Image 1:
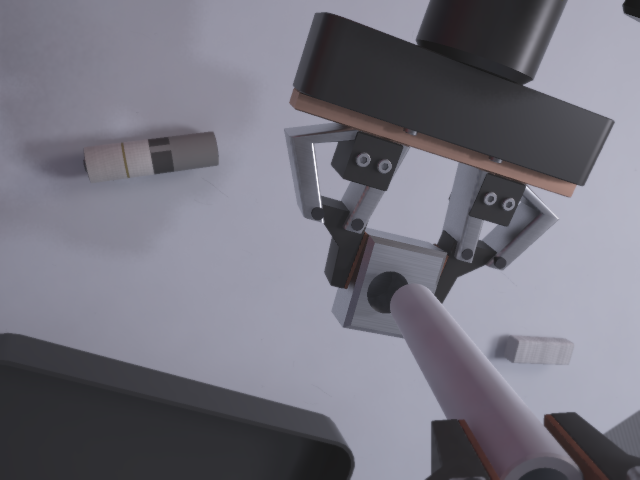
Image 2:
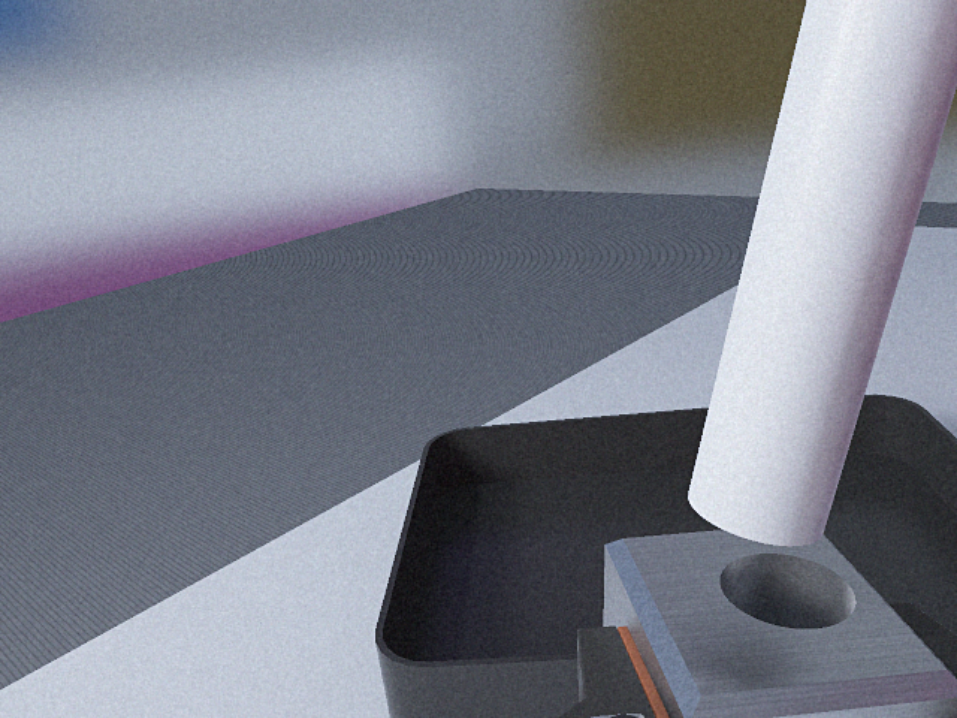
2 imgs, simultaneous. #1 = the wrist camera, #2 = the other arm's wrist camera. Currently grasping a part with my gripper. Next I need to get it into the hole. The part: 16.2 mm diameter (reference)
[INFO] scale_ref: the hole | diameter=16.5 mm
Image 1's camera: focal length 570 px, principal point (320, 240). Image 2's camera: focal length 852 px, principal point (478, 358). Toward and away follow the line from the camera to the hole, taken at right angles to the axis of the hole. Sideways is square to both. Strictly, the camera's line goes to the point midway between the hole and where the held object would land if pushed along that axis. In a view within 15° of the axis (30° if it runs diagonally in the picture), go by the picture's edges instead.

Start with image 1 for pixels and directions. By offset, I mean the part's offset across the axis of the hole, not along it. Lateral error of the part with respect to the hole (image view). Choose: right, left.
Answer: Right

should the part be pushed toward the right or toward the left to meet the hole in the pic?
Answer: toward the left

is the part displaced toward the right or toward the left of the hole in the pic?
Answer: toward the right

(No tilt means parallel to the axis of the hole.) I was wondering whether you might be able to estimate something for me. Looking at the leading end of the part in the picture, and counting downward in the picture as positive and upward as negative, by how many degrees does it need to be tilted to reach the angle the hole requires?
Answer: -2°

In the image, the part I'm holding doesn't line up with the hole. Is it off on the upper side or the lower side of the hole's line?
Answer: lower

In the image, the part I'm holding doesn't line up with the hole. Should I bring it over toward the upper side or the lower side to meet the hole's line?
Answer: upper

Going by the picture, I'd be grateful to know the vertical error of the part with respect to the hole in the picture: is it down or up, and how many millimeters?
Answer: Down, 1.3 mm

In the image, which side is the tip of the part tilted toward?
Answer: Right

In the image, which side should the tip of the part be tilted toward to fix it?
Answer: Left

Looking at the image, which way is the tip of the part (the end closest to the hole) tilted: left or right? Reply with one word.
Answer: right
